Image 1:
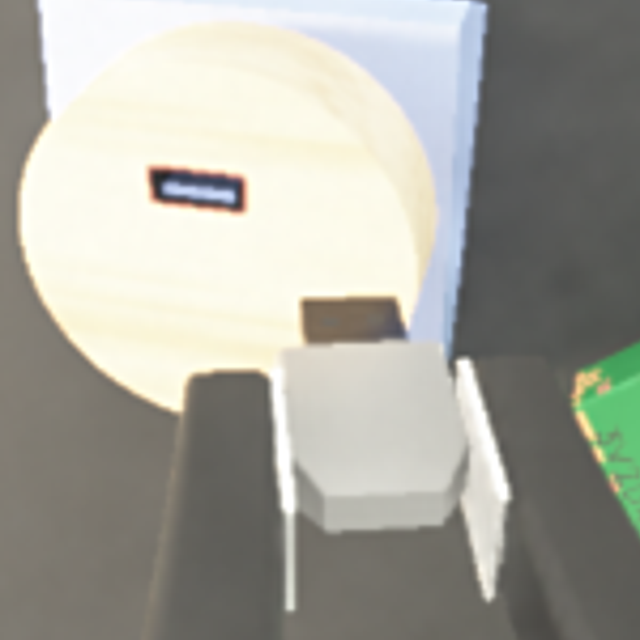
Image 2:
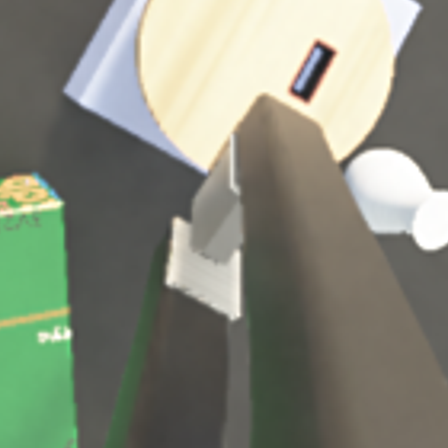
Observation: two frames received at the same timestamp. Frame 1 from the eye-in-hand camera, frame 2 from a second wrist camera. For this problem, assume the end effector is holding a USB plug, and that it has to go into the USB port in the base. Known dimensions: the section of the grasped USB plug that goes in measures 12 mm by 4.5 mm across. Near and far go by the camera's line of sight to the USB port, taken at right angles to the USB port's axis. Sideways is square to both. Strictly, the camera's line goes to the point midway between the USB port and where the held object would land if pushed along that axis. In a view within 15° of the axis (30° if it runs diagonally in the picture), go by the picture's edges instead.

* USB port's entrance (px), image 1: (197,189)
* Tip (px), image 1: (347,310)
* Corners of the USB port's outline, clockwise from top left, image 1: (149,165), (244,176), (245,212), (151,201)
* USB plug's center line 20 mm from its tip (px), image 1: (366,410)
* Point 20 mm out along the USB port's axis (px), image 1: (142,266)
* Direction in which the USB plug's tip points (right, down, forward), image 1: [-0.02, -0.48, 0.88]
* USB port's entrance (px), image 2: (312,71)
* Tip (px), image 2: (233,147)
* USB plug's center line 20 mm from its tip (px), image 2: (233,190)
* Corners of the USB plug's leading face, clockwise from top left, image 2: (239,118), (259,129), (227,176), (208,166)
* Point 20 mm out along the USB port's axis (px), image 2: (338,75)
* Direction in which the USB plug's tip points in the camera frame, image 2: [0.10, -0.33, 0.94]
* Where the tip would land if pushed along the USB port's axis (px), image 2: (225,142)
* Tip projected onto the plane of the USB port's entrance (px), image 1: (364,270)

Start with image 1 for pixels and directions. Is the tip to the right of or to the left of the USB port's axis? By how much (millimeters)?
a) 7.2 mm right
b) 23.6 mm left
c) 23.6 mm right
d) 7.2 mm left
c

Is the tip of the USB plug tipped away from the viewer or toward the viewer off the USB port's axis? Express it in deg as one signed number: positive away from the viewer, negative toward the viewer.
8

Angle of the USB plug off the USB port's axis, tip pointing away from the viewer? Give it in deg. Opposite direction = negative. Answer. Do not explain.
8

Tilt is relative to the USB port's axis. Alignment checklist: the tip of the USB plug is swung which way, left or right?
left

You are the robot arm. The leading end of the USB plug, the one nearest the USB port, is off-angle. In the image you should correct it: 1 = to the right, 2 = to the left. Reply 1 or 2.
1
